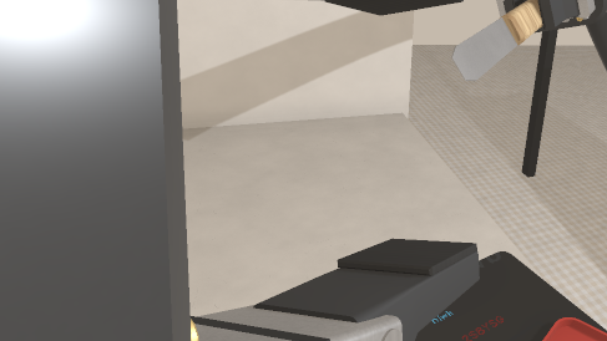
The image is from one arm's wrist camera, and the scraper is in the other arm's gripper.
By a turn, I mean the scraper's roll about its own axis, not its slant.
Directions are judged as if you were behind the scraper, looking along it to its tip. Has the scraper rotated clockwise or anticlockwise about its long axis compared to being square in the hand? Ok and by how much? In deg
18 degrees clockwise
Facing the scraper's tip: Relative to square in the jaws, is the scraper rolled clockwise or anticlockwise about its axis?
Anticlockwise
